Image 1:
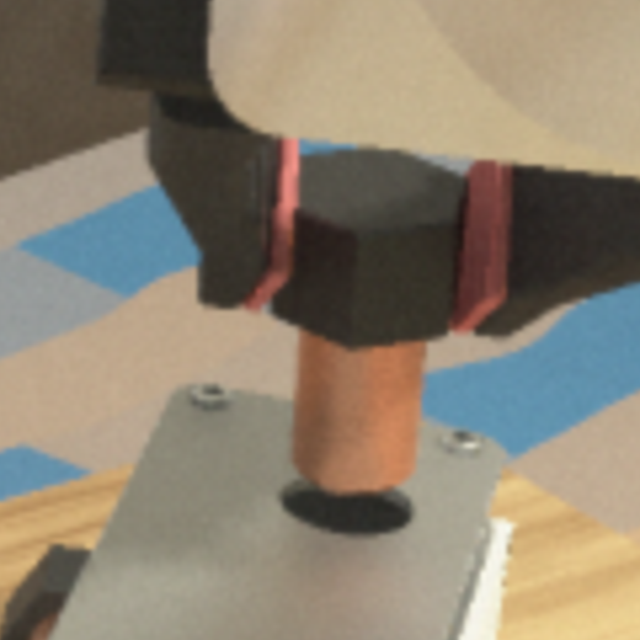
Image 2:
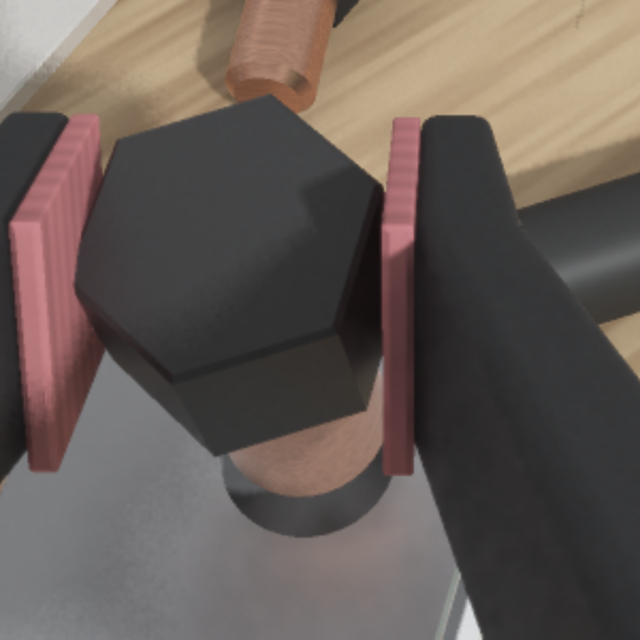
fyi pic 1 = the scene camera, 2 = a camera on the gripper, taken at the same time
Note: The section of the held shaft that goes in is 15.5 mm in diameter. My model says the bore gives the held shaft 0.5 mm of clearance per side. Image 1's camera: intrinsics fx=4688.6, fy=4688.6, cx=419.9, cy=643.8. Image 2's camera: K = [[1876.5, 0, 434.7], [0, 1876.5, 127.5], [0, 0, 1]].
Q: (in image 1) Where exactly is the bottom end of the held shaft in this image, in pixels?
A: [352, 473]
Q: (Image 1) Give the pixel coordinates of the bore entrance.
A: [347, 504]
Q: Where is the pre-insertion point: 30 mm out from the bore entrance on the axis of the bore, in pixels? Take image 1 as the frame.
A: [377, 281]
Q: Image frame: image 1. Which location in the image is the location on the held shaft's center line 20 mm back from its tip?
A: [363, 329]
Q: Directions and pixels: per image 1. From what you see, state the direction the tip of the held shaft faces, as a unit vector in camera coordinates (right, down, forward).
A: [-0.07, 0.84, 0.53]
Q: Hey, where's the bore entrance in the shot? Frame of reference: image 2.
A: [308, 453]
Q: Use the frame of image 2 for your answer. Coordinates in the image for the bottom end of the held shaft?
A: [308, 423]
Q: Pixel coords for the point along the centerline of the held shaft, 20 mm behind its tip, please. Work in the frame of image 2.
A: [269, 334]
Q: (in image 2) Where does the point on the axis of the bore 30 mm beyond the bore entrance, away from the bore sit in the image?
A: [270, 297]
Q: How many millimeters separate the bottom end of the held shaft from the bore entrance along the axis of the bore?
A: 3.6 mm
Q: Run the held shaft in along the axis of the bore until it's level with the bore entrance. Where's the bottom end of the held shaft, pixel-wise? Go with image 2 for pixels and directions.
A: [312, 439]
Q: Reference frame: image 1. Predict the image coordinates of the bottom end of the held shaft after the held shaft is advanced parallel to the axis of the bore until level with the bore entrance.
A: [348, 499]
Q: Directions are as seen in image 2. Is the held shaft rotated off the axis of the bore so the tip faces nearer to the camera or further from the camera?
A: further
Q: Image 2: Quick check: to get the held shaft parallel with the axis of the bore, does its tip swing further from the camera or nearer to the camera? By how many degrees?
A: 3° nearer
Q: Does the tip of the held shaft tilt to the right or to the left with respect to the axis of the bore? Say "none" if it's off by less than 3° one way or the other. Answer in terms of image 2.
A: right
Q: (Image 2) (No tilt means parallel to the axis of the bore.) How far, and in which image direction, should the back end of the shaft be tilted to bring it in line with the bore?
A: 4° to the right
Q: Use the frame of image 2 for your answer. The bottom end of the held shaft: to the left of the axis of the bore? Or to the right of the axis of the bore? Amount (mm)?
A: 0.7 mm right
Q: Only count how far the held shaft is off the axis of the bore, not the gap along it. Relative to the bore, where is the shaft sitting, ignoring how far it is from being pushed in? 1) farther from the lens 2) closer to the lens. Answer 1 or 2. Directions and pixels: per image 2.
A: 1
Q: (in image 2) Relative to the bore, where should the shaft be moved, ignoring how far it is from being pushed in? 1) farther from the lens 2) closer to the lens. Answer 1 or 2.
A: 2
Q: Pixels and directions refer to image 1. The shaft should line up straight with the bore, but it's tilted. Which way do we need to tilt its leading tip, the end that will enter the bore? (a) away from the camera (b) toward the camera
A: b
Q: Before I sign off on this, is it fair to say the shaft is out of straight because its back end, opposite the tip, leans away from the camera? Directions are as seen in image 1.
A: No
